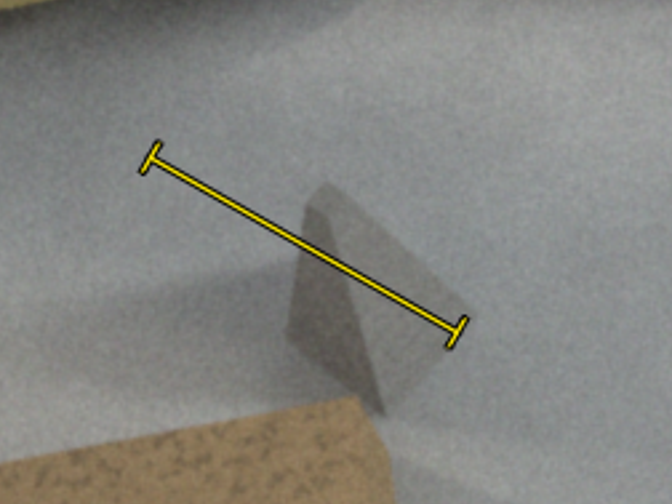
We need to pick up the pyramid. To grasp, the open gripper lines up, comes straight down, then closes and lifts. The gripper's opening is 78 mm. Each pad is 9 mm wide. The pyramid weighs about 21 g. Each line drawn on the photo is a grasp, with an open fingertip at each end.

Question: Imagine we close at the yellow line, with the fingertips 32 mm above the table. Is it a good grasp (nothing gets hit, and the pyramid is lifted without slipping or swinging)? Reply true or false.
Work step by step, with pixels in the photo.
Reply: Open fingertips: (150, 157) and (457, 332)
Way in: clear.
The fingers overlap it by 26 mm from their tips.
Width at the pads: 17 mm
Once gripped, the pads press on it about 15° from head-on.
Weight: about 21 g
Center of mass: (368, 294), 2 mm horizontally from the middle of where it's gripped
The pads can hold that.
Answer: true
